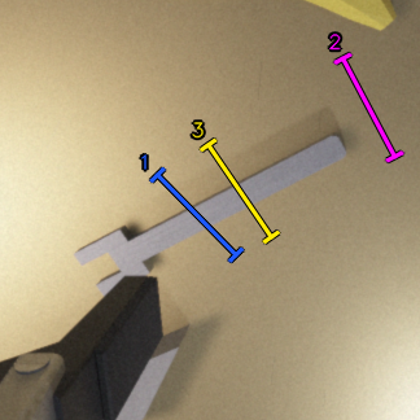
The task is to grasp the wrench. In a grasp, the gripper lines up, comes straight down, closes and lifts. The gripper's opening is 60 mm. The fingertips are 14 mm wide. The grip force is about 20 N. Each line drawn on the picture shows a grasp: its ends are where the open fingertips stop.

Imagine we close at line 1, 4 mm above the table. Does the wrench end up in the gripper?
Yes
